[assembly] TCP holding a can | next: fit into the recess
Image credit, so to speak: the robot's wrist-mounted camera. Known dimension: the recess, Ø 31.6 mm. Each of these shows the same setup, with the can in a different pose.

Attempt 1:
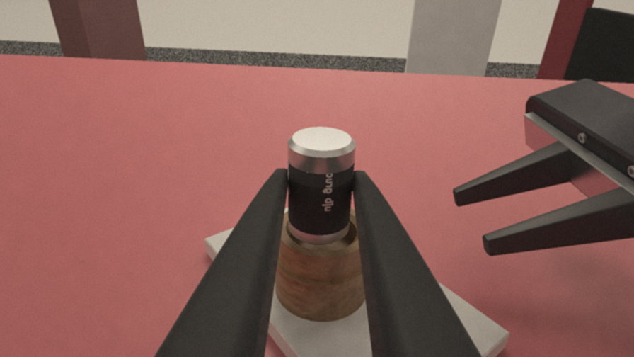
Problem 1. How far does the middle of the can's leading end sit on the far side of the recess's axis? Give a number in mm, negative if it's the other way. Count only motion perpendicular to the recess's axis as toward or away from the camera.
-1.9
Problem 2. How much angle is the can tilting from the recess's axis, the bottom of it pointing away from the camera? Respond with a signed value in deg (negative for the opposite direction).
0
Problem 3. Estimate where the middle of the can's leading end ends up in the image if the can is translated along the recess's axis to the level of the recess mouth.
[318, 228]

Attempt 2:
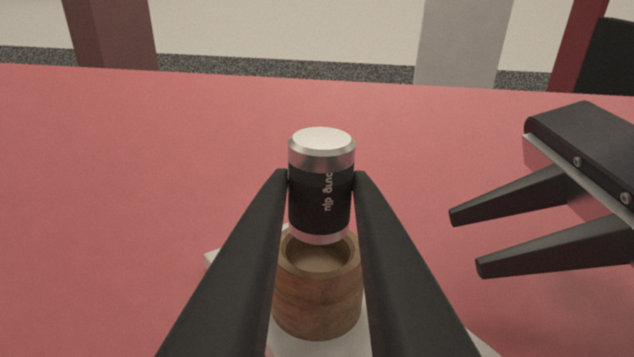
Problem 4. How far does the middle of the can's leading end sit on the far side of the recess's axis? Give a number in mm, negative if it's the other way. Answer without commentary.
0.0
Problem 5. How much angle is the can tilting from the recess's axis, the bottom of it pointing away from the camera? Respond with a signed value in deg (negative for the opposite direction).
0
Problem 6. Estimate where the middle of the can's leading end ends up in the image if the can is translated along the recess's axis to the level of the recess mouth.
[318, 247]

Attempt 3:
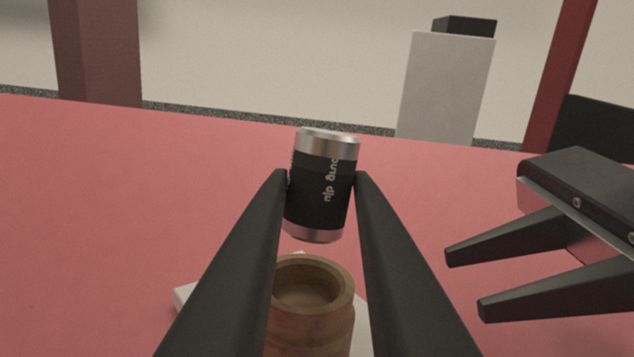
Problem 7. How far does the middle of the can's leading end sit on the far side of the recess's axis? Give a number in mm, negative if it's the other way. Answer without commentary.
12.7
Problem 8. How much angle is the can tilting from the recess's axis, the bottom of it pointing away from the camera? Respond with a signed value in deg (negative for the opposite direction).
-10
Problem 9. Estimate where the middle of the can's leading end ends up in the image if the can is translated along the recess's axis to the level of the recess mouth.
[307, 264]

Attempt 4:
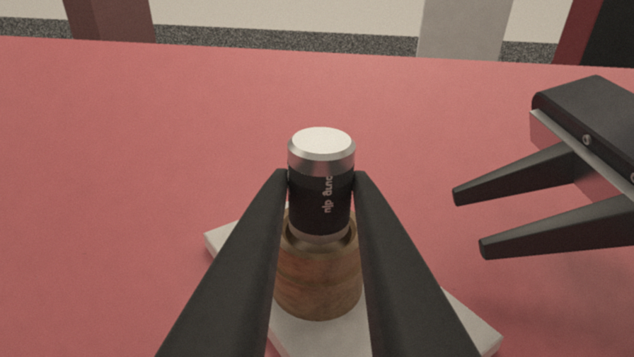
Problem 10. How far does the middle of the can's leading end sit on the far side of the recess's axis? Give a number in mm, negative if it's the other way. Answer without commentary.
0.0
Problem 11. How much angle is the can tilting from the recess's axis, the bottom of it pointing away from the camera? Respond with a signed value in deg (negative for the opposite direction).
0
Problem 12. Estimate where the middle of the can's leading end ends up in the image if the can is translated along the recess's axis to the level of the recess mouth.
[318, 227]

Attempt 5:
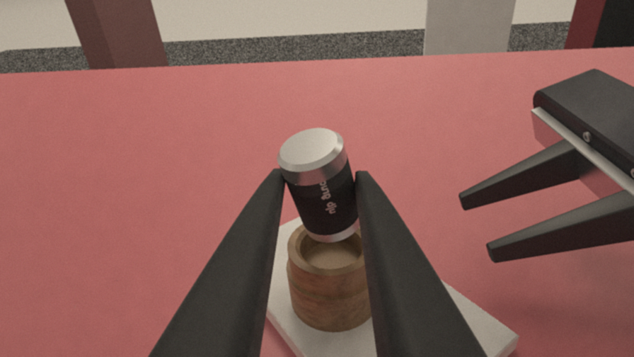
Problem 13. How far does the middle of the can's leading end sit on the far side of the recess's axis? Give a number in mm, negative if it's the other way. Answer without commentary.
0.0
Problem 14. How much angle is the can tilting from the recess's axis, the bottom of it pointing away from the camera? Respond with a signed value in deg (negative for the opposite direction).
7
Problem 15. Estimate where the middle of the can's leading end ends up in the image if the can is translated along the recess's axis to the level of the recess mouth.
[335, 242]

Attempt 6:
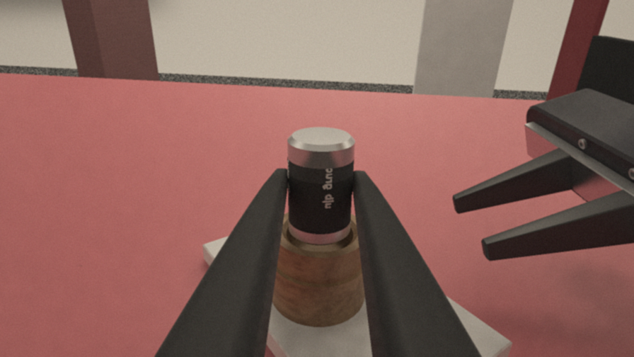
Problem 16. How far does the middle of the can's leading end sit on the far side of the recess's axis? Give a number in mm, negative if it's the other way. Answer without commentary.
-2.3
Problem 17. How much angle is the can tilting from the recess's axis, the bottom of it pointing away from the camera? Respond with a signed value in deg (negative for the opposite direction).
-2
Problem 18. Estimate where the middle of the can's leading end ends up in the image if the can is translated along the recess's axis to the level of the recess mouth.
[319, 231]

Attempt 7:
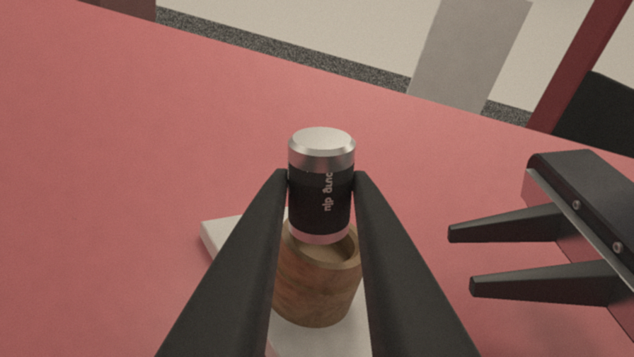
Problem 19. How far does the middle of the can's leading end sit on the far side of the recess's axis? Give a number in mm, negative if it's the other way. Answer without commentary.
-5.8
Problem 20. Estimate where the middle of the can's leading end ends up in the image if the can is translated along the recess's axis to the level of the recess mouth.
[314, 241]

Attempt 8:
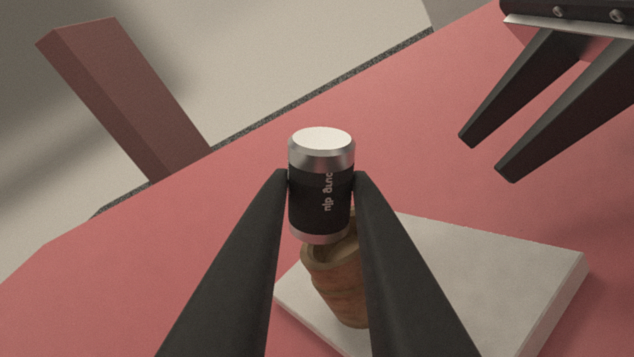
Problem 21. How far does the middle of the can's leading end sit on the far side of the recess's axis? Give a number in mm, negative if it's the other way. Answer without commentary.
2.9
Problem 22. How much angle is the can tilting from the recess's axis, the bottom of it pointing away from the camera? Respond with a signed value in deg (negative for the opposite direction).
12
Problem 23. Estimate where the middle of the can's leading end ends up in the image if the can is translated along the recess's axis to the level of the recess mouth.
[326, 240]
